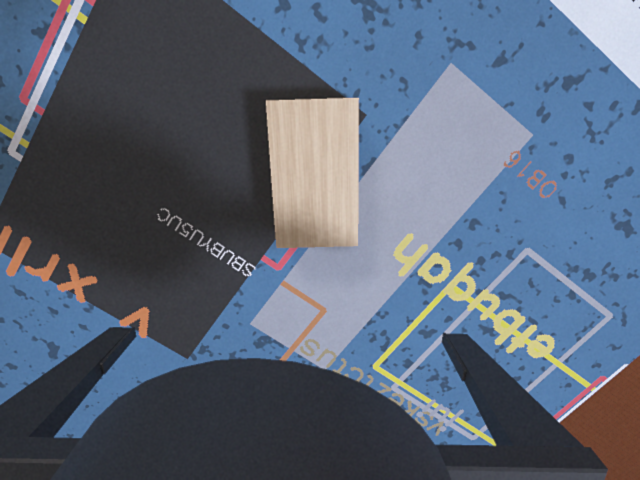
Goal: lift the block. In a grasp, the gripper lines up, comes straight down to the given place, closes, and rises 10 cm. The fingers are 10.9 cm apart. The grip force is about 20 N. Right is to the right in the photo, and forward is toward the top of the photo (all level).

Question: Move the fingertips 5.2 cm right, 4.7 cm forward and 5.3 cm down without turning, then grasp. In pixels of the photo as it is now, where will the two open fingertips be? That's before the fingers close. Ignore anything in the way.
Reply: [291, 174] and [534, 179]

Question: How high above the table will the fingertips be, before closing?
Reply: 1.3 cm

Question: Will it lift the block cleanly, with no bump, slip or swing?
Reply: No

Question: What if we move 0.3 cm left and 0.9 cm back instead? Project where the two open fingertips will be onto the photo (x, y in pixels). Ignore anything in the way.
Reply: [132, 353] and [432, 358]

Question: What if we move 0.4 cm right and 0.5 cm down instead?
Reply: [154, 323] and [449, 329]

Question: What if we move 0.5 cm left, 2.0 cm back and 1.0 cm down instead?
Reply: [143, 361] and [417, 366]

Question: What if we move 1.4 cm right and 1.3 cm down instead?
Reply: [188, 312] and [468, 317]

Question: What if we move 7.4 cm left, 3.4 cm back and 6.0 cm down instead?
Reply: [61, 323] and [263, 327]

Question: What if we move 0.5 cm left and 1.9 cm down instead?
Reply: [146, 304] and [415, 310]

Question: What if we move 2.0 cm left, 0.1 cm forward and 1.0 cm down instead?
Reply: [96, 314] and [382, 319]
